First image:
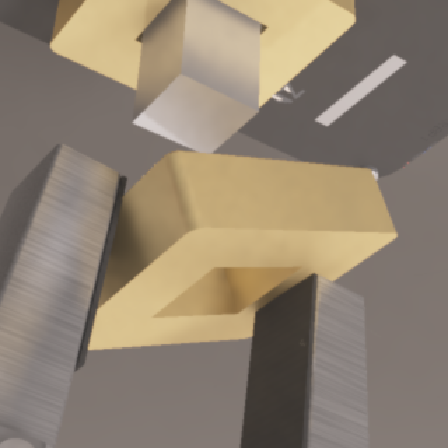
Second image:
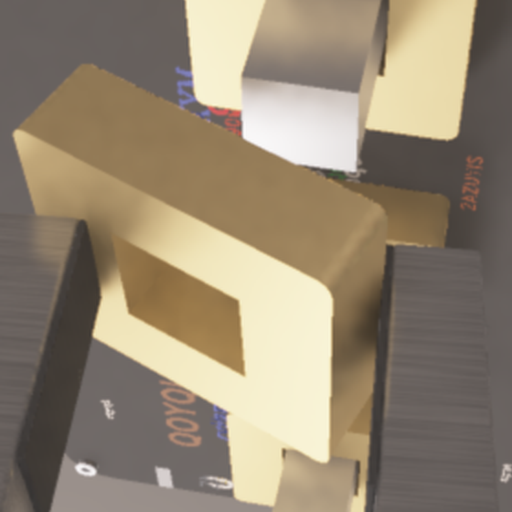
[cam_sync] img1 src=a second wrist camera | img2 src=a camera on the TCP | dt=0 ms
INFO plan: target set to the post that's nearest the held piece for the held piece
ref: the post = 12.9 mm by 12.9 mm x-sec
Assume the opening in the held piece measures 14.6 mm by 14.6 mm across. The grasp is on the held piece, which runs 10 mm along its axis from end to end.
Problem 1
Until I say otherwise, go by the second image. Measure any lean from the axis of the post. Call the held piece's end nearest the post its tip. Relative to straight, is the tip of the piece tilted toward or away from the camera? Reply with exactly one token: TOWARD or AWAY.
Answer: TOWARD
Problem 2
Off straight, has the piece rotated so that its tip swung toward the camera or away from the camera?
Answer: Toward the camera
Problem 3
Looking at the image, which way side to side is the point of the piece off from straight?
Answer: Right
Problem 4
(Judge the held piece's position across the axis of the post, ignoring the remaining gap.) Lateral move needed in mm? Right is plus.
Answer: 3.2 mm
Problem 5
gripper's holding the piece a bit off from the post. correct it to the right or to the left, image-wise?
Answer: to the right
